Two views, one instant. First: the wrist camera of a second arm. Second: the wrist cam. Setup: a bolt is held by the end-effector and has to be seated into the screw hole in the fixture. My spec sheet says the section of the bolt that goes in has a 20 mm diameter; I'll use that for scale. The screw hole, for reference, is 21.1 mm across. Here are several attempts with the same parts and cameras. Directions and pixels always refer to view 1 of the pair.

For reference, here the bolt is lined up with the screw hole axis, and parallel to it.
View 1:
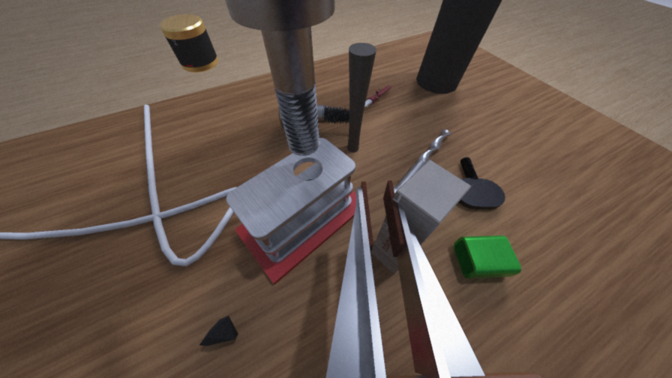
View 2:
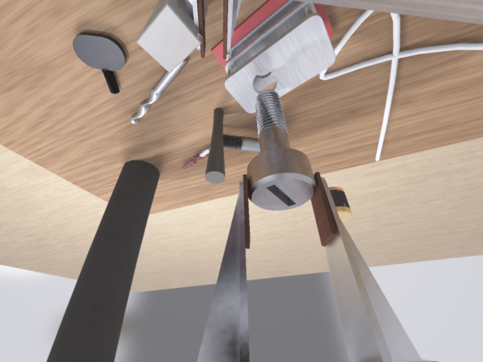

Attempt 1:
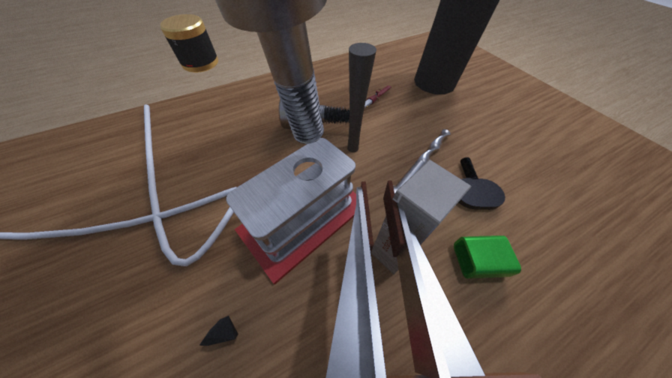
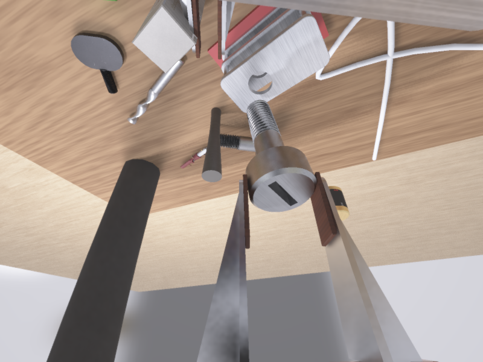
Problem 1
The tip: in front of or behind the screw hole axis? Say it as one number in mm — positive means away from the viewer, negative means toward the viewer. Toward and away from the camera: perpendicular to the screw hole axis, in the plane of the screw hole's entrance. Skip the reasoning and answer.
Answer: 8
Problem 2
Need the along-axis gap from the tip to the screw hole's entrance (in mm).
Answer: 27 mm

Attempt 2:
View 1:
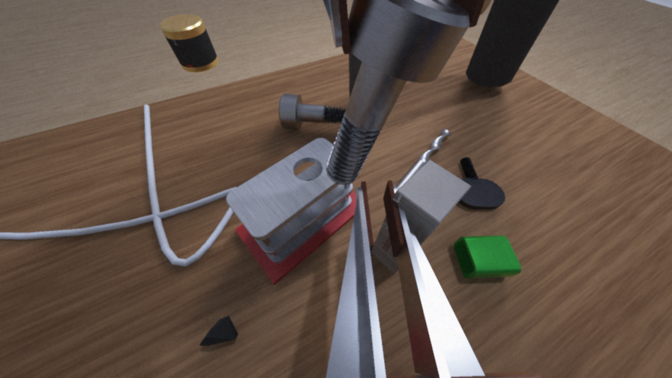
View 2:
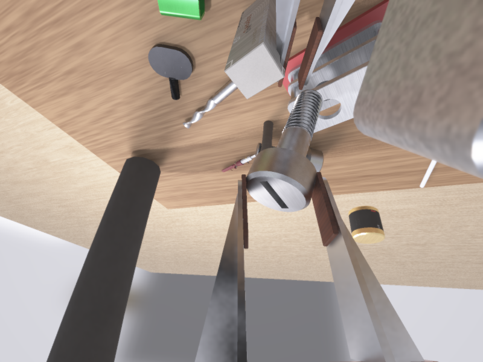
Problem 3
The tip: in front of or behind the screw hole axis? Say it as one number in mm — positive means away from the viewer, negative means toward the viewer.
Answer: -18
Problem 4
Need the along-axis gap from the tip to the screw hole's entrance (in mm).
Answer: 16 mm

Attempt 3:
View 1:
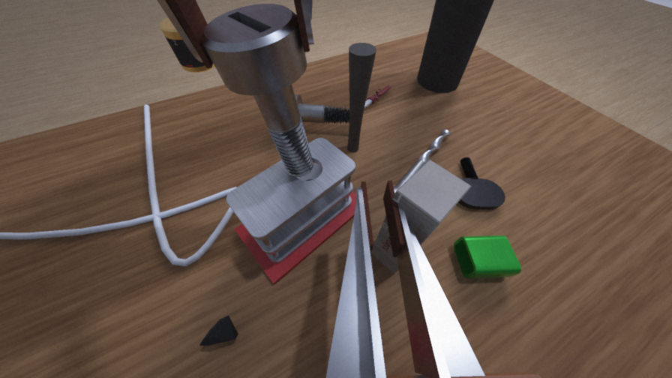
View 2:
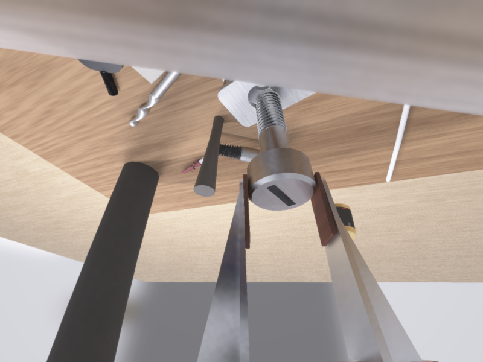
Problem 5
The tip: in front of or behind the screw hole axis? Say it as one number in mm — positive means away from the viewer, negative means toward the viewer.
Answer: 2
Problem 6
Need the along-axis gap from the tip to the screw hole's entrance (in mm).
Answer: 1 mm

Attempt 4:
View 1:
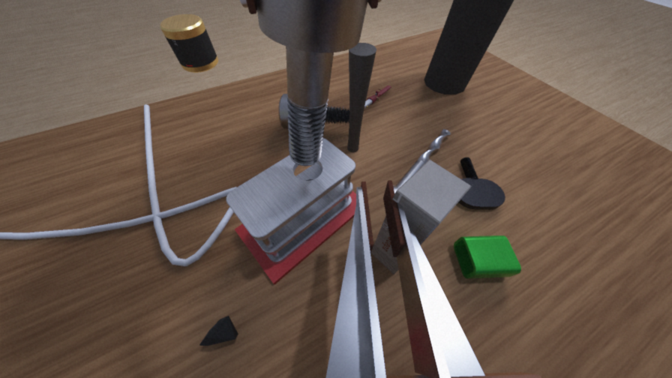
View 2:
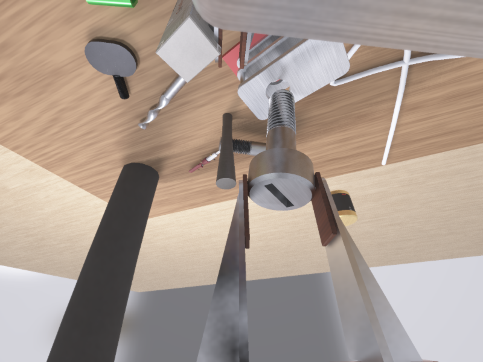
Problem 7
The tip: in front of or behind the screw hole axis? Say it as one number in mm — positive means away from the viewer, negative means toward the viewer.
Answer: -4
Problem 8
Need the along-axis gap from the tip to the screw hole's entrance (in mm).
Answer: 19 mm
